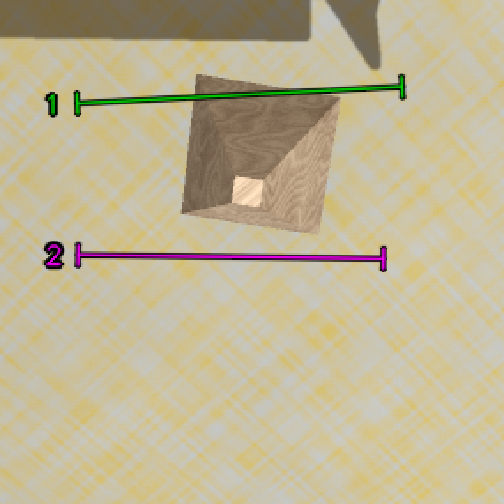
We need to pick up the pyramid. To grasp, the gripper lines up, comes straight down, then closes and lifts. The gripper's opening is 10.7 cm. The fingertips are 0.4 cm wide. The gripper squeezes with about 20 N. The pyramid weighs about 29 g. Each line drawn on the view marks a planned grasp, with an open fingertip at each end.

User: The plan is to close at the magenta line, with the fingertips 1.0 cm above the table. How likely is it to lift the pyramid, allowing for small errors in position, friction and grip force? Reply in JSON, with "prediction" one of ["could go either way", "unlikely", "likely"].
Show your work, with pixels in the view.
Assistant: Open fingertips: [78, 254] and [383, 258]
Way in: clear.
Between the pads: nothing. They close 0.8 cm to the side of it.
Answer: {"prediction": "unlikely"}
